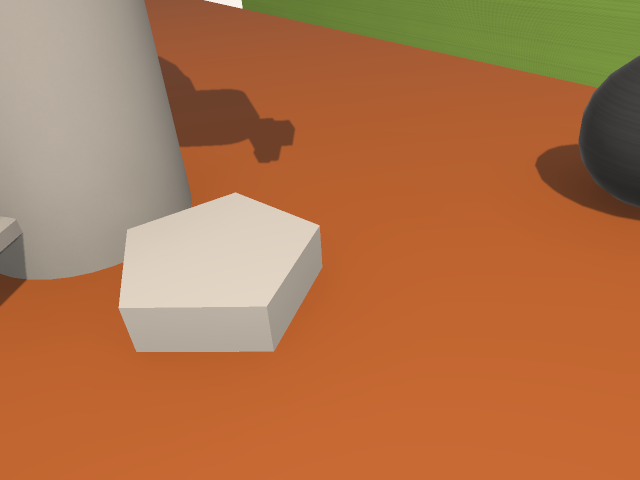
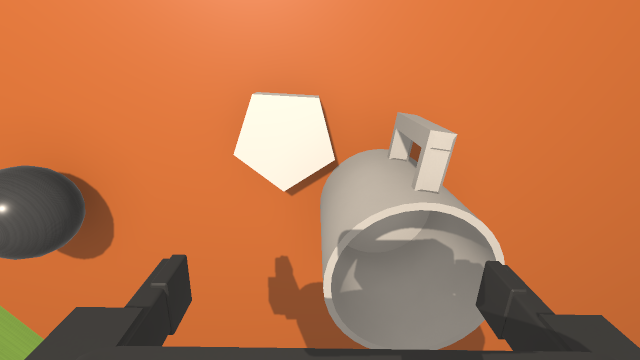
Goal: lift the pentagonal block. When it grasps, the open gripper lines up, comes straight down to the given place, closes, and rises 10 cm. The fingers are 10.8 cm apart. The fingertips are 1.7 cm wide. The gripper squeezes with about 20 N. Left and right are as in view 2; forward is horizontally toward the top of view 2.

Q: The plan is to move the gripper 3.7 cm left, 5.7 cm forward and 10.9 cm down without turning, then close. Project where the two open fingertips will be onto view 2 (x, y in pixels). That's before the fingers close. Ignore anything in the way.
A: (181, 94) and (353, 99)

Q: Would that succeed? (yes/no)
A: yes
